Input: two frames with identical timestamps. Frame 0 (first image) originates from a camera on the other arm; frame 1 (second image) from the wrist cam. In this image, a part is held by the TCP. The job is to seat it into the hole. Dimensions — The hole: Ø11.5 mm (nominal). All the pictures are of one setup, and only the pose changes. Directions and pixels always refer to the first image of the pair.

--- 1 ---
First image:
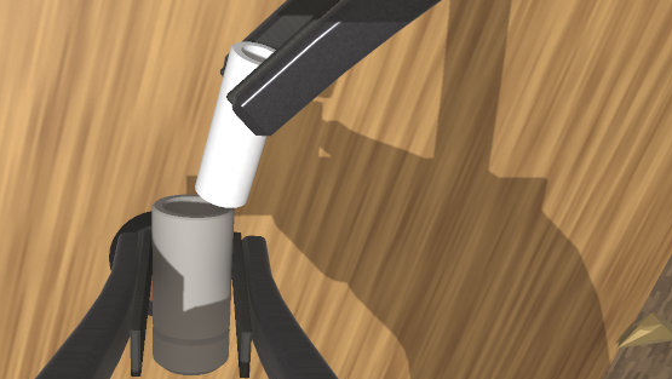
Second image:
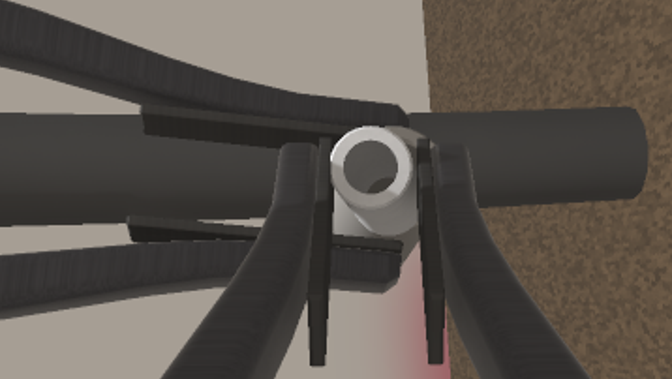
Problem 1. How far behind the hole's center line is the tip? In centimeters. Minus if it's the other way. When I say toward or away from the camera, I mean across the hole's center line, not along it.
-0.18

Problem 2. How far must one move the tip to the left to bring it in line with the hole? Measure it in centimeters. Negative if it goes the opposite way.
0.55

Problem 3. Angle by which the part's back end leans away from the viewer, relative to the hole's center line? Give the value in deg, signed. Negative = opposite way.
-14

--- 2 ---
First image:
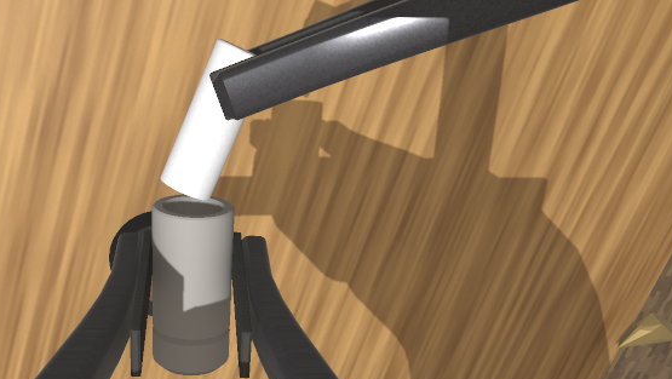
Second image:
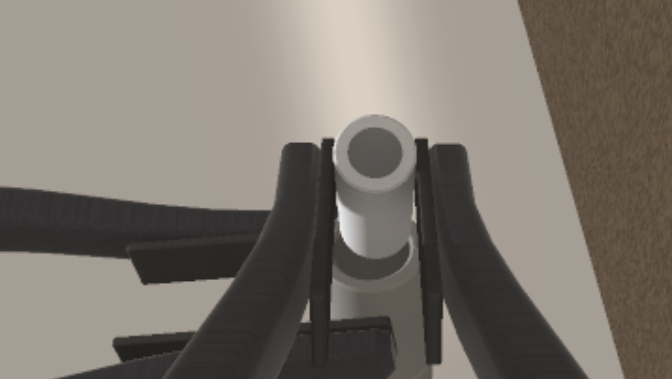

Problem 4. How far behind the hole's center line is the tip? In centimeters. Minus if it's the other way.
0.08

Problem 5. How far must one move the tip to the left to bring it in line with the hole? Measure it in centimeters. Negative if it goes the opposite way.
-0.17

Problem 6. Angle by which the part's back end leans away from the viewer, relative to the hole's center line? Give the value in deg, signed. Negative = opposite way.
3

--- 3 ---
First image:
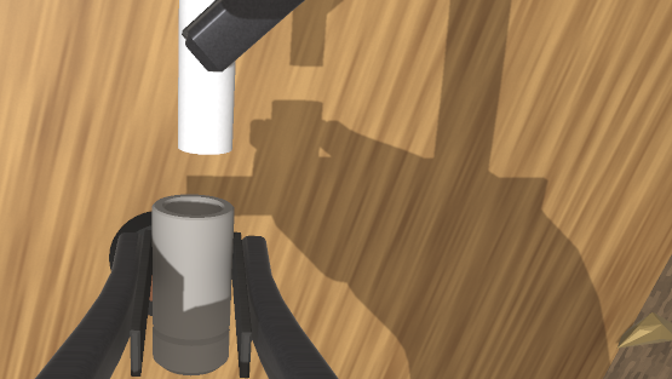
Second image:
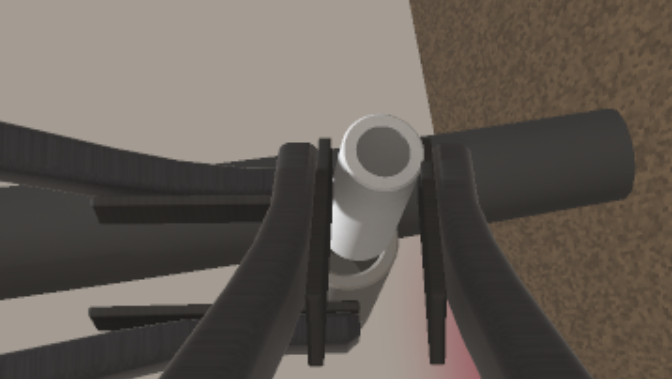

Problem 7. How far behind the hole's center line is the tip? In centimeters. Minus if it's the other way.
0.03

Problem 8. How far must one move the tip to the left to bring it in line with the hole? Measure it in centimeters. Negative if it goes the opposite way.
0.21

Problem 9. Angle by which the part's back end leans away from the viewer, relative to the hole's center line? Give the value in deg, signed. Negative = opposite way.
0

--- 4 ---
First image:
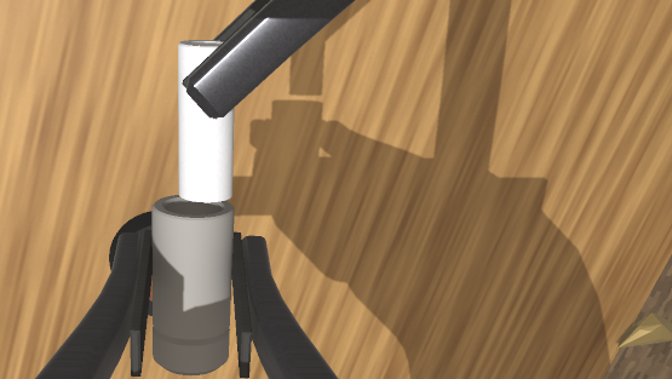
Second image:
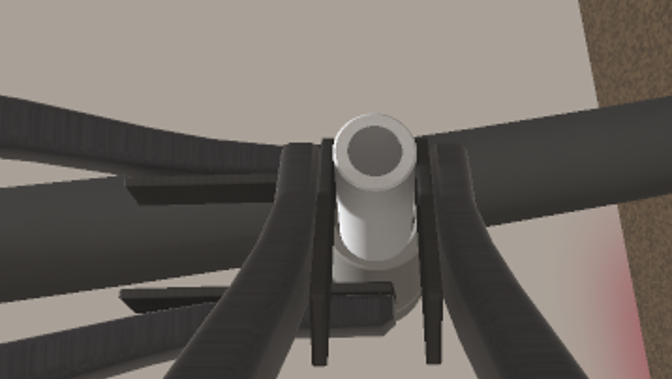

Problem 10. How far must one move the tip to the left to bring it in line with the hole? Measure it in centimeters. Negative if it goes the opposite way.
0.24

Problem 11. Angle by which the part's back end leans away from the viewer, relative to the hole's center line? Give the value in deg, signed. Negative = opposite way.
0
